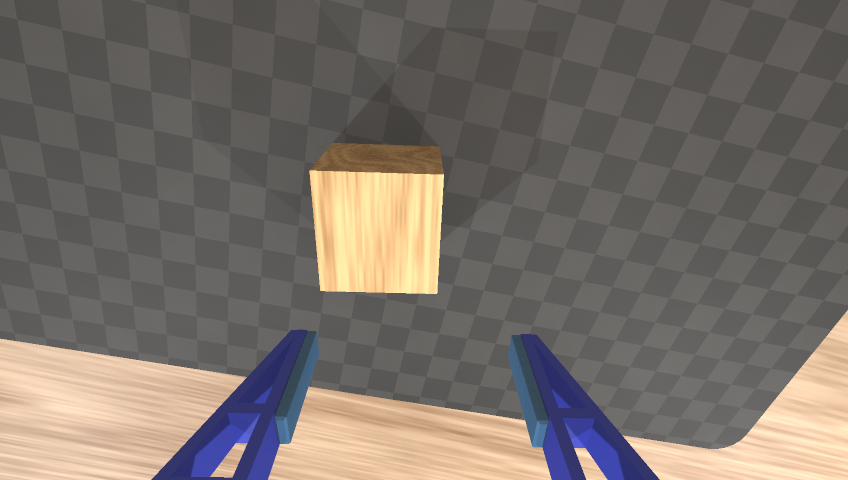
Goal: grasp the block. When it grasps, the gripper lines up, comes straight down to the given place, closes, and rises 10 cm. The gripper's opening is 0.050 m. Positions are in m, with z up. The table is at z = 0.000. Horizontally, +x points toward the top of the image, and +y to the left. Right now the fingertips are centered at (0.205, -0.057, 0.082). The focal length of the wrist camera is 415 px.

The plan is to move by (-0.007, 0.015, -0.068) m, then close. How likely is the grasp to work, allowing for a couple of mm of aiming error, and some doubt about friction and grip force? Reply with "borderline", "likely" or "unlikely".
likely
